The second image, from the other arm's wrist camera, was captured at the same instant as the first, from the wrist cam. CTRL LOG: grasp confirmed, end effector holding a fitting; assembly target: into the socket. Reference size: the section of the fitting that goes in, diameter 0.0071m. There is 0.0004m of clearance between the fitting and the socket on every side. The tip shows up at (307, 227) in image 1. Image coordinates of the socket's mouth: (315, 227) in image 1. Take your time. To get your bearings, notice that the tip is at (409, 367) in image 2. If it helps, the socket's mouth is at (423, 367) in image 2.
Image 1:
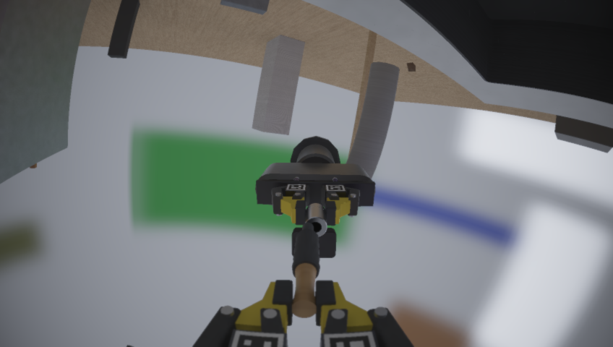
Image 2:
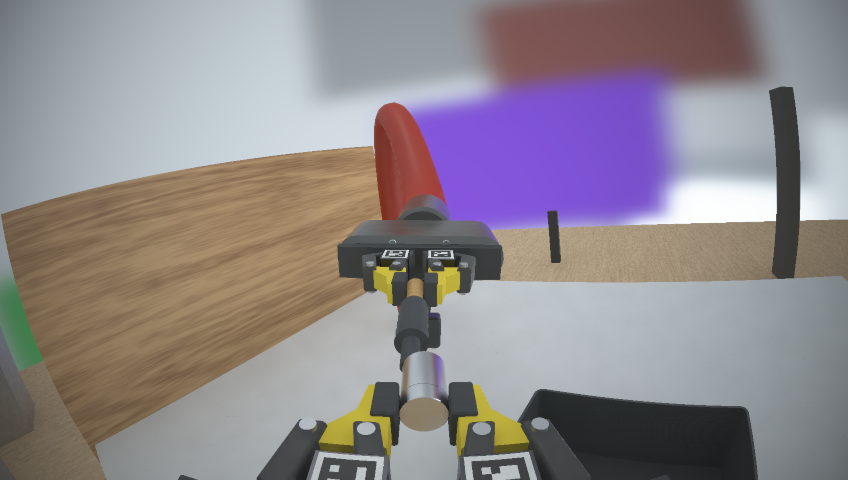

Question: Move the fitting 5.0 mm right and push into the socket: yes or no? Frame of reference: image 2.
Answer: Yes. It's already straight, so go ahead.
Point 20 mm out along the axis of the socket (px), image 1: (315, 243)
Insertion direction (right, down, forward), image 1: [0.03, -0.26, 0.97]
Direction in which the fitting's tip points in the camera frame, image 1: [0.02, -0.24, 0.97]
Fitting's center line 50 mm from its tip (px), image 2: (414, 306)
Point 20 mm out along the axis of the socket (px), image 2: (423, 338)
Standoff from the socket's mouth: 0.2 mm
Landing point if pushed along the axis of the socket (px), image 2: (409, 368)
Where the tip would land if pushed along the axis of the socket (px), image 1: (307, 227)
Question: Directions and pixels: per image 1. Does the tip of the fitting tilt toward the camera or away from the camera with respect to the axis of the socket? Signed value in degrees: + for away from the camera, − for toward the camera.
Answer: 1
